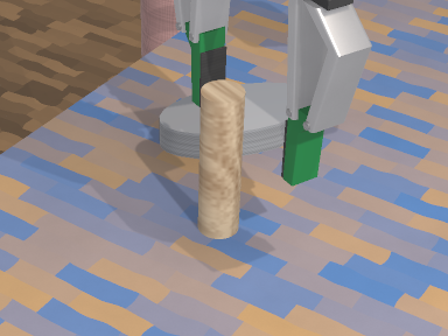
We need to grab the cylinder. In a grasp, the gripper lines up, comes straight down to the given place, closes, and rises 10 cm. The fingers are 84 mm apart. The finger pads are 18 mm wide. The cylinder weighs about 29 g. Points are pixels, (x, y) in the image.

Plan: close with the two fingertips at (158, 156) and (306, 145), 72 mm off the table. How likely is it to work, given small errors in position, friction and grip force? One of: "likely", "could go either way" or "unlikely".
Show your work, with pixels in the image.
Way in: clear.
Between the pads: nothing. They close 3 mm to the side of it.
Answer: unlikely
